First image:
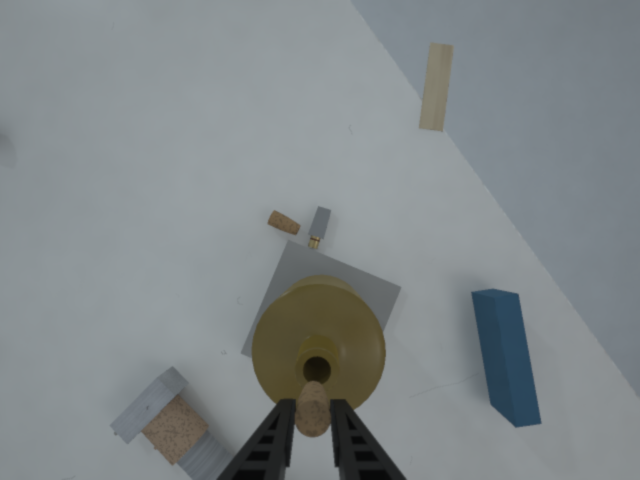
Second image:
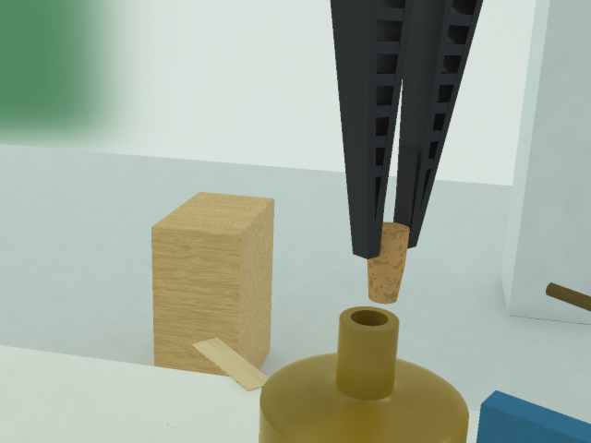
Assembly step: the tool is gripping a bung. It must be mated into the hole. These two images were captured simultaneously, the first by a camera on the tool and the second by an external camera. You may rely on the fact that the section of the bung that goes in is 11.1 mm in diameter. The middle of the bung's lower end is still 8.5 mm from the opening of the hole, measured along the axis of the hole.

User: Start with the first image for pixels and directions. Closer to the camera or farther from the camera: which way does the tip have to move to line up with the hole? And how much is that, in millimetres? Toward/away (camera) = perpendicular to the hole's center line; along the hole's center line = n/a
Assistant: closer, 5 mm
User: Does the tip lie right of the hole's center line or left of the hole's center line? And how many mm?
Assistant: left, 1 mm
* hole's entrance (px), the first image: (316, 370)
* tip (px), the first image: (313, 392)
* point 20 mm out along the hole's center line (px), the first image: (315, 389)
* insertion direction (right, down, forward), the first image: [0.02, 0.04, 1.00]
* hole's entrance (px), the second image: (369, 317)
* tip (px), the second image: (382, 298)
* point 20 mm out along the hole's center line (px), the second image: (373, 256)
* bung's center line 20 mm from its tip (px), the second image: (388, 234)
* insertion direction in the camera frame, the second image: [-0.04, 0.96, 0.29]
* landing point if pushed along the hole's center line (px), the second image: (380, 324)
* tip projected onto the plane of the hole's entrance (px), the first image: (314, 384)
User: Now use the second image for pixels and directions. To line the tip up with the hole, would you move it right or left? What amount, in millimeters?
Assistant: left, 4 mm
